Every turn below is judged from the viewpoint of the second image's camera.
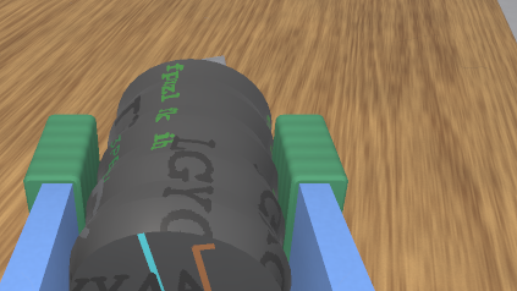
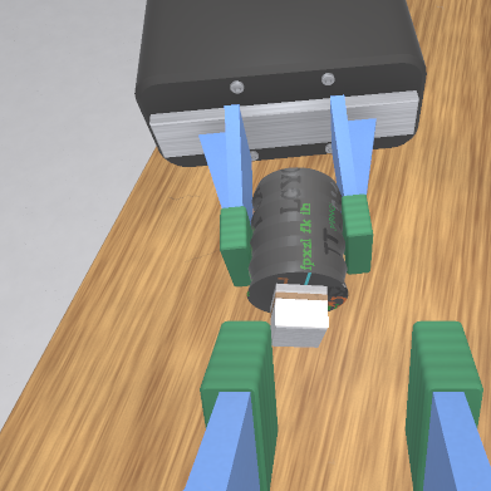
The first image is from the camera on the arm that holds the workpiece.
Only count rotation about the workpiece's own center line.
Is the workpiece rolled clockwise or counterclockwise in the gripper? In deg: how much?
13 degrees clockwise
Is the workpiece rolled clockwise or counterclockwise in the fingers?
clockwise
